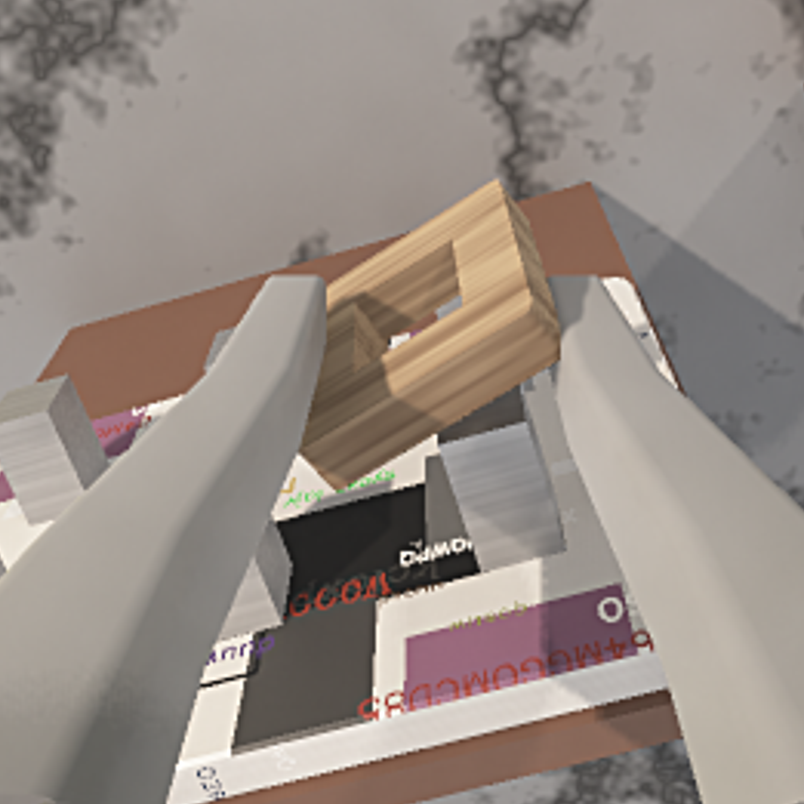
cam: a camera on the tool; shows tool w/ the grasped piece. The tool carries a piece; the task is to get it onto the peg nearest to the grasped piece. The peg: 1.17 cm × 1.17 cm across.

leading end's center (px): (439, 344)
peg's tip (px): (479, 408)
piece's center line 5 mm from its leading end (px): (417, 318)
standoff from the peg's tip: 10 mm
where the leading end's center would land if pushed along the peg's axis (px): (460, 408)
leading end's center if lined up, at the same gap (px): (457, 342)

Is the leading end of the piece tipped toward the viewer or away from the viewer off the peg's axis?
away

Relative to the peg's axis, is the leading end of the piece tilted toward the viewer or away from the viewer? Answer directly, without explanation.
away

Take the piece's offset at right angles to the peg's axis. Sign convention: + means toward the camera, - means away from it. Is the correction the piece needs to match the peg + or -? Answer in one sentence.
The correction is +.

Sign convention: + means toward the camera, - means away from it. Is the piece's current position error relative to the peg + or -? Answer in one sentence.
The error is -.

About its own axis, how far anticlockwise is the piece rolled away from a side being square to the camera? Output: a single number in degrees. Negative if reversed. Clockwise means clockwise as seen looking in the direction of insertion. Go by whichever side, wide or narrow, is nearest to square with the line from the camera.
-19

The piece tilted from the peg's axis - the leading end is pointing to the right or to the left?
right

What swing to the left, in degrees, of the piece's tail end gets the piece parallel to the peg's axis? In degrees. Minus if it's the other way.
-19
